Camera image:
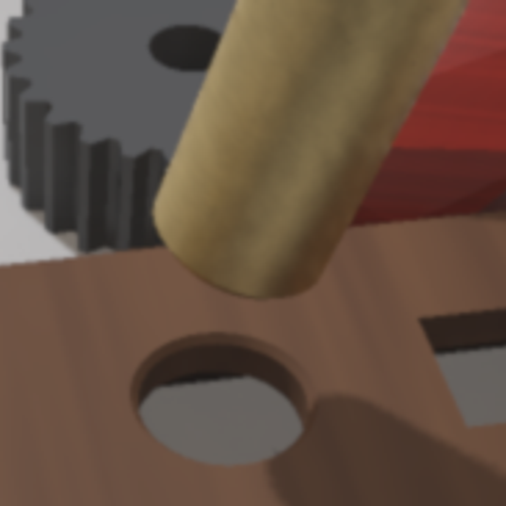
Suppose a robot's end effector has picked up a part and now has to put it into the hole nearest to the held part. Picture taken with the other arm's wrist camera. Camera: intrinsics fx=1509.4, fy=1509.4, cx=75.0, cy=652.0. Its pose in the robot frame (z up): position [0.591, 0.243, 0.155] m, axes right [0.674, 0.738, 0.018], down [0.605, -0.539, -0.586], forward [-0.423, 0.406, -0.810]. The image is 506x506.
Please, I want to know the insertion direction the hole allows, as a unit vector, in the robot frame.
[0.00, 0.00, -1.00]

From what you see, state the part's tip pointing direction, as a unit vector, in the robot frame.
[-0.17, -0.21, -0.96]

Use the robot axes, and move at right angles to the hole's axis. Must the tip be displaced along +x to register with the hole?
Yes

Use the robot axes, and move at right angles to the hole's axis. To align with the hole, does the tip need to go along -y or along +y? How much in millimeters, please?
-y, 3 mm

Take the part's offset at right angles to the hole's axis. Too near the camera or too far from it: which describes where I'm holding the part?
Too far from it.

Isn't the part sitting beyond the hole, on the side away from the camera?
Yes

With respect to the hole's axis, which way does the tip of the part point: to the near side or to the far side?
Near side

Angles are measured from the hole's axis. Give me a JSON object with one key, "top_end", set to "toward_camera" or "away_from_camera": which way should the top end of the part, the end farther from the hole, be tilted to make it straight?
{"top_end": "toward_camera"}

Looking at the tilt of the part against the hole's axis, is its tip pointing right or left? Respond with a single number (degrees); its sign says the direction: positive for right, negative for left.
-15.5
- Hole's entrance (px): (223, 396)
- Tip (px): (233, 248)
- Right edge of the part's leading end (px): (301, 272)
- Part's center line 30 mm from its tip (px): (343, 17)
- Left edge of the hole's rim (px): (138, 386)
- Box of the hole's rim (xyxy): [138, 337, 308, 459]
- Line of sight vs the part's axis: 56.2°
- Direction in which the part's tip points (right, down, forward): [-0.29, 0.58, 0.76]
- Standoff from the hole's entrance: 19 mm
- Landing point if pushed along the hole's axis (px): (218, 367)
